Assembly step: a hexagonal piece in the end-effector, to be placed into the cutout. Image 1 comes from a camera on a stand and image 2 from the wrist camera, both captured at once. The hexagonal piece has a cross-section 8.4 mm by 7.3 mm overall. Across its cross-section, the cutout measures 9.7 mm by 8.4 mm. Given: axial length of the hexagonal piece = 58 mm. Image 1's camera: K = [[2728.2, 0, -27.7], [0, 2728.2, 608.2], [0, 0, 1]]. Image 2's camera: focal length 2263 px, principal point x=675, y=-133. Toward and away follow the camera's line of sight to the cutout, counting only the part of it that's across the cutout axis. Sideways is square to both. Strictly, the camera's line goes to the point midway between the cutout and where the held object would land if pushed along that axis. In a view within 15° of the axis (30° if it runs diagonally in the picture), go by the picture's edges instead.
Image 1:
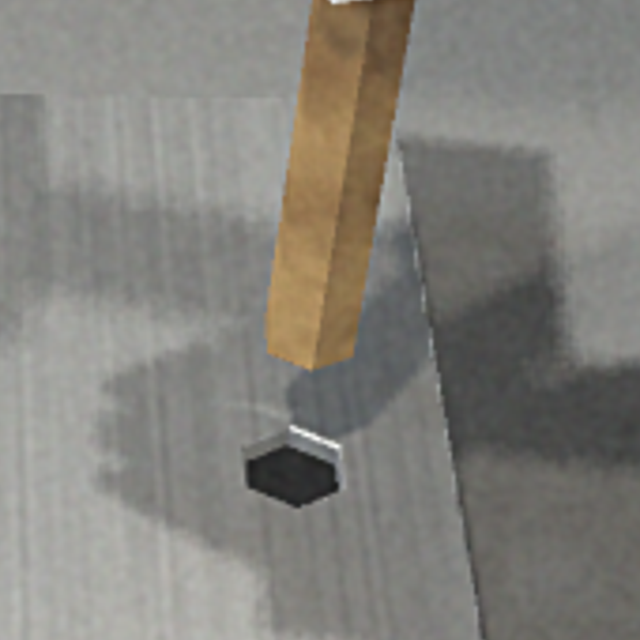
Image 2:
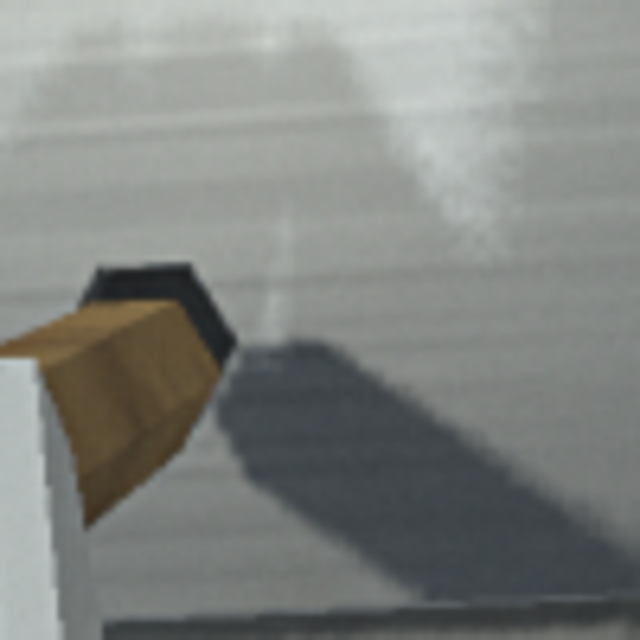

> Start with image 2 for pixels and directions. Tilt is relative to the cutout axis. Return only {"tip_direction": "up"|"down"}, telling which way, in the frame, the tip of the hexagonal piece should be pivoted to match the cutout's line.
{"tip_direction": "down"}
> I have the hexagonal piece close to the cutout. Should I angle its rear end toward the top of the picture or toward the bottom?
Top
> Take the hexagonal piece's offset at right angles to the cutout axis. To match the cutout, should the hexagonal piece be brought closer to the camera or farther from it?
Farther
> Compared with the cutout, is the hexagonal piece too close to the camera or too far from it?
Too close
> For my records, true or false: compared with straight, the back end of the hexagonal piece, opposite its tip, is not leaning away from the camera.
True
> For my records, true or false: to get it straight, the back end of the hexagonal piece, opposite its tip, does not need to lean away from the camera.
False
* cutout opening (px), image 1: x=293, y=466
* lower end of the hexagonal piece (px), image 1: x=307, y=343
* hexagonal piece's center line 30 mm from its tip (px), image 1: x=356, y=41
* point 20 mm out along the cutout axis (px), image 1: x=321, y=299
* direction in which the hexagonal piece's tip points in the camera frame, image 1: [-0.04, 0.72, 0.69]
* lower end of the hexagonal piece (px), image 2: x=137, y=376
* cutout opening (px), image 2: x=147, y=348
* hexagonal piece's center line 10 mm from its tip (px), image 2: x=83, y=410
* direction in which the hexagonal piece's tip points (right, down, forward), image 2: [0.00, 0.08, 1.00]
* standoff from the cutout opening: 11.6 mm
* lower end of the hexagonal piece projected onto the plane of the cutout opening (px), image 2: x=210, y=347
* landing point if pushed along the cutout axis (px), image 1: x=292, y=438
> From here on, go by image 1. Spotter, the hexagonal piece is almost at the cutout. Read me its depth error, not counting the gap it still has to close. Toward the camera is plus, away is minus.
-3.4 mm
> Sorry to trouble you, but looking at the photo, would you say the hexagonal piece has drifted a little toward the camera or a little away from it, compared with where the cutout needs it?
away
